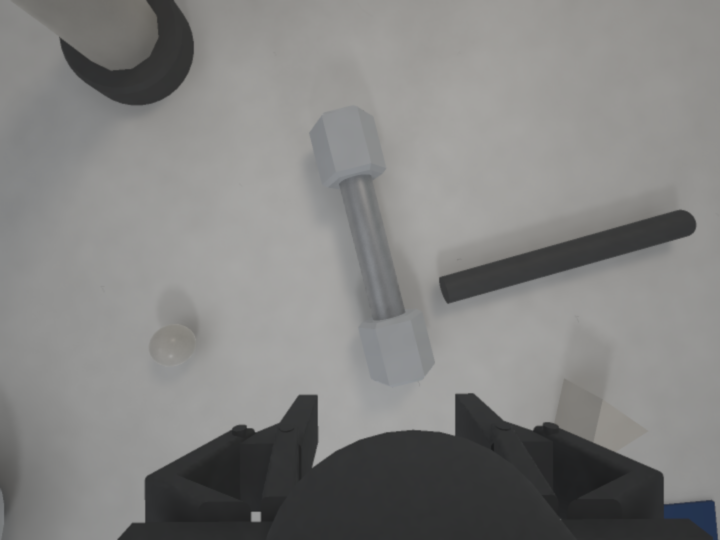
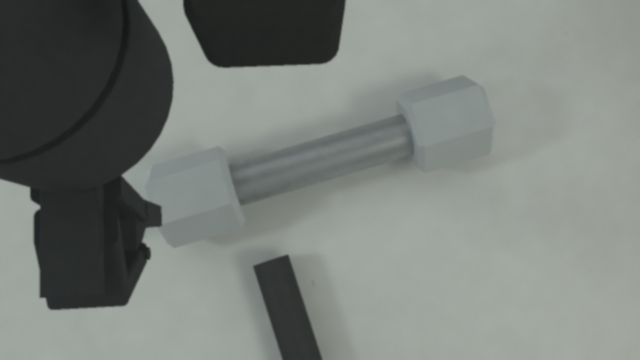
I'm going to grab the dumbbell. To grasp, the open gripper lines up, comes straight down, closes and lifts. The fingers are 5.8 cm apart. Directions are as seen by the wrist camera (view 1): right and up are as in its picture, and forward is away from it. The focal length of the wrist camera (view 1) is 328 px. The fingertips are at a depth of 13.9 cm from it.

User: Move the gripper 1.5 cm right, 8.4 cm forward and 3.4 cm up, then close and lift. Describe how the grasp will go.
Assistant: It slips out of the fingers as they lift.

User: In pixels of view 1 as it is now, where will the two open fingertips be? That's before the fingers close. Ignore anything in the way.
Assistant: [356, 312] and [441, 312]

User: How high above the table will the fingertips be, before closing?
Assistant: 3.4 cm
